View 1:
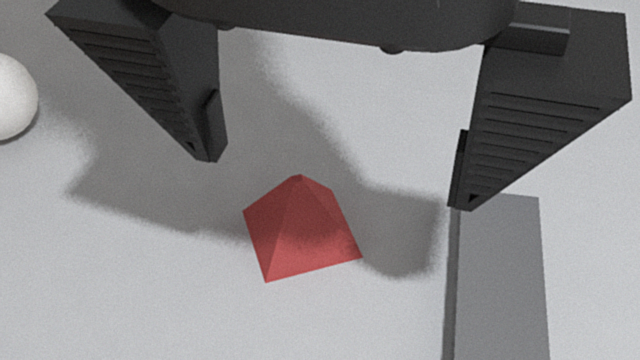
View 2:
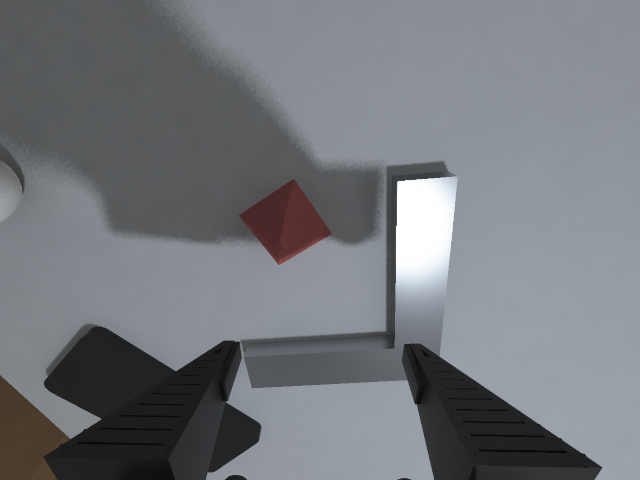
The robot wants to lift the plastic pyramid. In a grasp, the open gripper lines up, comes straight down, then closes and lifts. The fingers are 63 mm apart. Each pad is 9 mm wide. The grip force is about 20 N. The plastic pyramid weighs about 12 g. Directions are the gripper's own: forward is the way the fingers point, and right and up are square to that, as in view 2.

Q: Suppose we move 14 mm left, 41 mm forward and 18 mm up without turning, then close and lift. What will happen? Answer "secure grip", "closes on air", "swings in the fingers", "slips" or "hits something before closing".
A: slips

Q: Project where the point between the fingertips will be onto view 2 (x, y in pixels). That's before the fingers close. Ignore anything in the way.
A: (294, 258)
